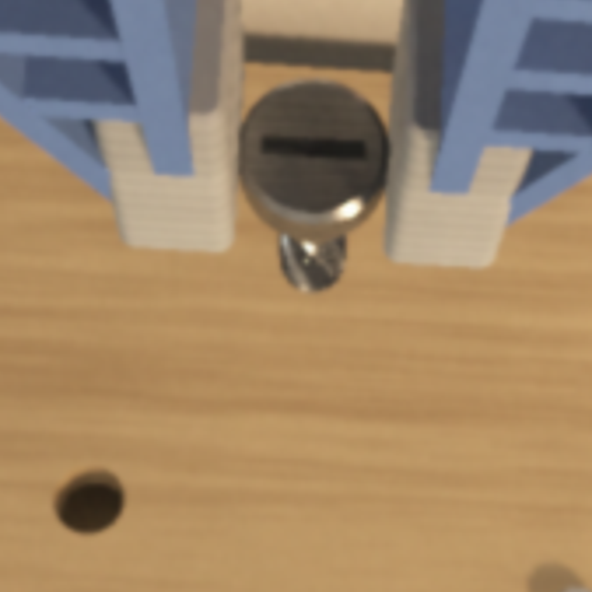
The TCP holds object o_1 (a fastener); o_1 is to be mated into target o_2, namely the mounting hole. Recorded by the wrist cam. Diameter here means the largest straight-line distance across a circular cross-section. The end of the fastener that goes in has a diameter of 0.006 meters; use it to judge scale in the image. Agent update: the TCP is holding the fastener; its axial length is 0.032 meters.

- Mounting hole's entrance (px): [88, 499]
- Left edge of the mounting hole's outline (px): [52, 504]
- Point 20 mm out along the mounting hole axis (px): [70, 451]
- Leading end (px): [312, 262]
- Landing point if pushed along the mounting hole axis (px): [305, 385]
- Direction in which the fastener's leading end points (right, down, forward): [-0.11, 0.20, 0.97]
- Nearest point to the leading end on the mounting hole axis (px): [48, 397]
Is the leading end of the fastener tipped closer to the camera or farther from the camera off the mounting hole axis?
Farther
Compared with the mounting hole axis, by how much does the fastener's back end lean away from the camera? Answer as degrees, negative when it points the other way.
-5
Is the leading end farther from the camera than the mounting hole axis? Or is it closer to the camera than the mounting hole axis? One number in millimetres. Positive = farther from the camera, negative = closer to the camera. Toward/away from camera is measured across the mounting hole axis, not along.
9
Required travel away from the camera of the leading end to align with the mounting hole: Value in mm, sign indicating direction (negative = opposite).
-9
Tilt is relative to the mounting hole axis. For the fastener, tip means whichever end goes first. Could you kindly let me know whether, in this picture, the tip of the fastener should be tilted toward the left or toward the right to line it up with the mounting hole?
The tip should be tilted toward the left.
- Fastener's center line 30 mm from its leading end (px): [313, 156]
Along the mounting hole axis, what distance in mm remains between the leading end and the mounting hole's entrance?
Unclear when looking along the axis: about 25 to 47 mm. A look from the side would settle it.
